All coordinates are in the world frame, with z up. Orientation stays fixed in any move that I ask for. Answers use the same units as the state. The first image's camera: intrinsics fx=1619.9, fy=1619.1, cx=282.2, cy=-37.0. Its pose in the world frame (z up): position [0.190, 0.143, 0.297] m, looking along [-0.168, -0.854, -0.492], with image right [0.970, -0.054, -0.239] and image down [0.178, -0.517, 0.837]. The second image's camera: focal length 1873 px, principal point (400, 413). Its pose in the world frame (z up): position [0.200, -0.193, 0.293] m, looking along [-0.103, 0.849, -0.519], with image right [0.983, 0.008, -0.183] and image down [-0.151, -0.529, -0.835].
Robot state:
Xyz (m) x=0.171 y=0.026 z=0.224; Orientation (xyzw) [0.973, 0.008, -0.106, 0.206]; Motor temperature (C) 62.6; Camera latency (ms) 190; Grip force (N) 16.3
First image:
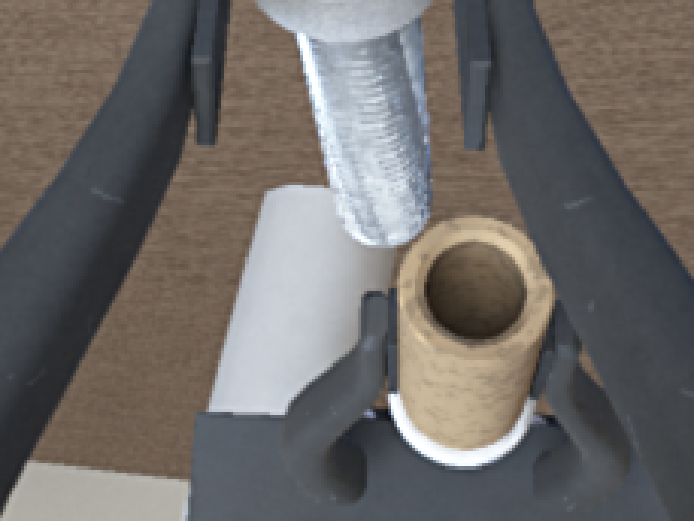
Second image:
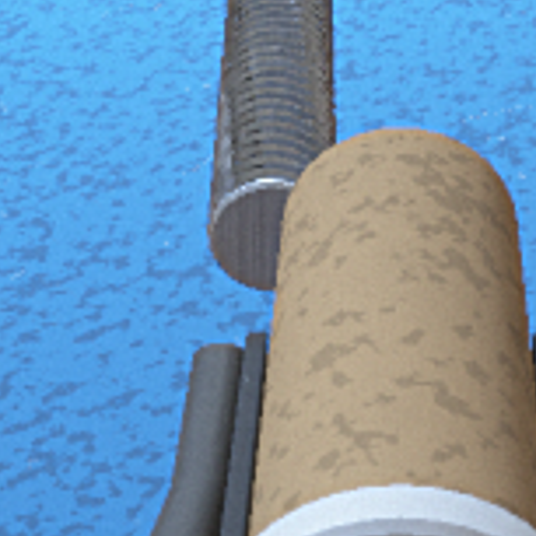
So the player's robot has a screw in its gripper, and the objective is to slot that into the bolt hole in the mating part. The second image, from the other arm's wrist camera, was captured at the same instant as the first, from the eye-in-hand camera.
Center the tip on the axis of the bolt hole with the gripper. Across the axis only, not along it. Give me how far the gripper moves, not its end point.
x=0.013 y=0.000 z=0.005
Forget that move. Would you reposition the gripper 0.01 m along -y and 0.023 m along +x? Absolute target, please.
x=0.194 y=0.016 z=0.224
